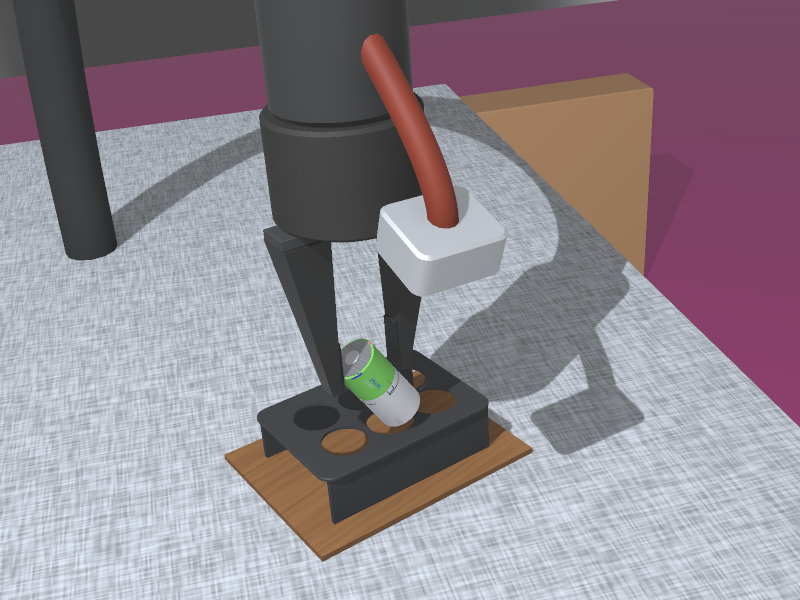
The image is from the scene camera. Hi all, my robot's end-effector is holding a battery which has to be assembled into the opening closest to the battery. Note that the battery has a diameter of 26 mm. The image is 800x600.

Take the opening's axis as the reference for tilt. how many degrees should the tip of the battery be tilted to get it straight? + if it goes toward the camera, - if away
+16°
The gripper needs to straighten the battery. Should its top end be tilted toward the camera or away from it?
away
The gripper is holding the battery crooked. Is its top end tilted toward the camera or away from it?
toward
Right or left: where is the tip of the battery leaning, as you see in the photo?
right
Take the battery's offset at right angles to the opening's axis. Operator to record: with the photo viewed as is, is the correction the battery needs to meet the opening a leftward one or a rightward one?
Leftward
